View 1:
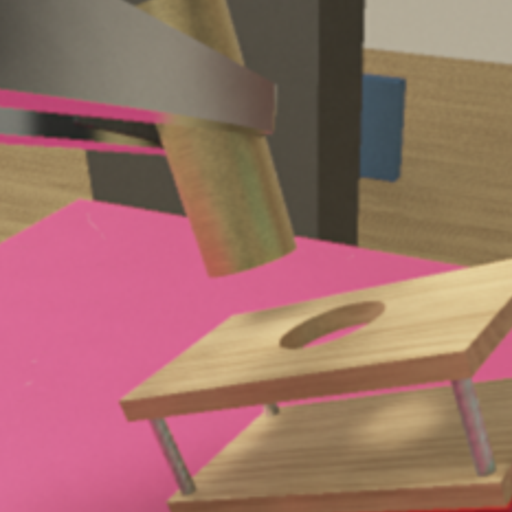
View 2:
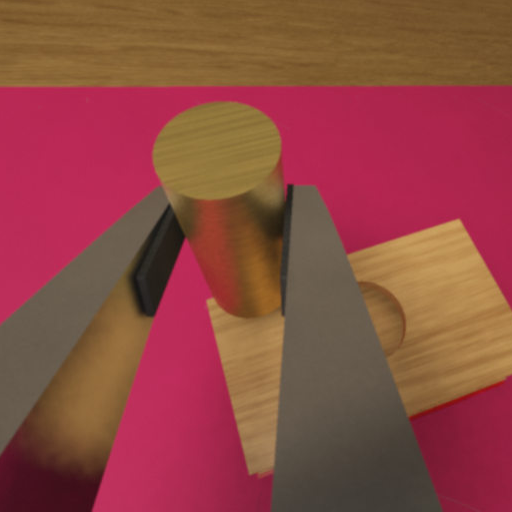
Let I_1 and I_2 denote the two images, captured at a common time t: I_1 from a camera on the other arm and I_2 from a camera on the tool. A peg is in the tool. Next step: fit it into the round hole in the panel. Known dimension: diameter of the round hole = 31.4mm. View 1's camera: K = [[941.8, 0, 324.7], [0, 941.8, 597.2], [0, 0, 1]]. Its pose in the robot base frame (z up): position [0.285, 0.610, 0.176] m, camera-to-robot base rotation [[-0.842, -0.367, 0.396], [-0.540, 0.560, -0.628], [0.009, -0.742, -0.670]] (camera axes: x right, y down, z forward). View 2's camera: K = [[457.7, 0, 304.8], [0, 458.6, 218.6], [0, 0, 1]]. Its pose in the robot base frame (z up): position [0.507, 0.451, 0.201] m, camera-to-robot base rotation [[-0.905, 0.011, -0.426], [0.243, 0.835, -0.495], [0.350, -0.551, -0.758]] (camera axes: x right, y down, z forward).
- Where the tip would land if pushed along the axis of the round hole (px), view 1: [271, 311]
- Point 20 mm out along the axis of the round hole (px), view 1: [307, 252]
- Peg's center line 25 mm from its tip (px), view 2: [242, 245]
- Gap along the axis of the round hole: 16 mm
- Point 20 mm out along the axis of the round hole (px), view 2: [370, 303]
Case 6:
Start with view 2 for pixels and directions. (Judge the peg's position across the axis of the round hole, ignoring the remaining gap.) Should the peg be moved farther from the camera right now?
No
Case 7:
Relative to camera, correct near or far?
Near
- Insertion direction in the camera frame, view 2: [0.01, 0.48, 0.88]
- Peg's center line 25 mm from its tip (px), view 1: [225, 175]
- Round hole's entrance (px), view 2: [364, 320]
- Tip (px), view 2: [250, 279]
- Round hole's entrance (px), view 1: [331, 324]
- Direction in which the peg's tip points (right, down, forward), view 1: [0.28, 0.84, 0.46]
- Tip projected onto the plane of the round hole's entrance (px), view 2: [255, 294]
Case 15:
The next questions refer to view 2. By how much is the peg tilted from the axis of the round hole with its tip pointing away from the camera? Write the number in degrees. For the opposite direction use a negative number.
-3.6
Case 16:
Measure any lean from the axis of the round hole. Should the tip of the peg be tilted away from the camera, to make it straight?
Yes
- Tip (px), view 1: [252, 261]
